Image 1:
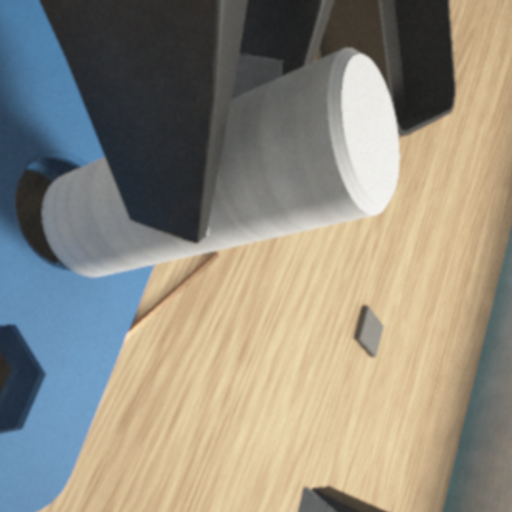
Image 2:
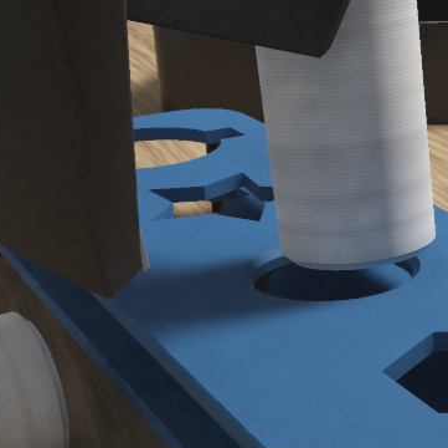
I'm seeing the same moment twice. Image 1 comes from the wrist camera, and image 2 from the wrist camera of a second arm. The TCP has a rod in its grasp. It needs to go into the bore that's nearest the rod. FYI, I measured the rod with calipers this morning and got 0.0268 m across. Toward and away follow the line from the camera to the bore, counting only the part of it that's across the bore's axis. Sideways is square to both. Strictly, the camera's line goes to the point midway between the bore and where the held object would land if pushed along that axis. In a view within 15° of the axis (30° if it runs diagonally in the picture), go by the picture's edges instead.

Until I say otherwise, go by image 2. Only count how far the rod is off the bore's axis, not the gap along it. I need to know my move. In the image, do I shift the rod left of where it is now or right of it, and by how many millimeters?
Left of it, 4.8 mm

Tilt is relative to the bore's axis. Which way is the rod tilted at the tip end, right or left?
Right

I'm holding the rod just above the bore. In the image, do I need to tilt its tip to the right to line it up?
No

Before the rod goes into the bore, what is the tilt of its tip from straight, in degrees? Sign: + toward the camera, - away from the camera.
+4°

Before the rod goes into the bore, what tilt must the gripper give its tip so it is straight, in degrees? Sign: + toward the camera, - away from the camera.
-4°
